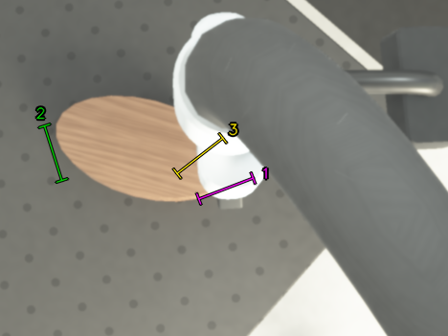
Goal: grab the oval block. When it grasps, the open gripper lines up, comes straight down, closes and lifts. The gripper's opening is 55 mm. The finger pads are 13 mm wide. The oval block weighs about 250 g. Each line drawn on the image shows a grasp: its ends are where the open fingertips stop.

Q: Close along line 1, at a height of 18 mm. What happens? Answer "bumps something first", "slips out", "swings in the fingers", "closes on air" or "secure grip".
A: bumps something first
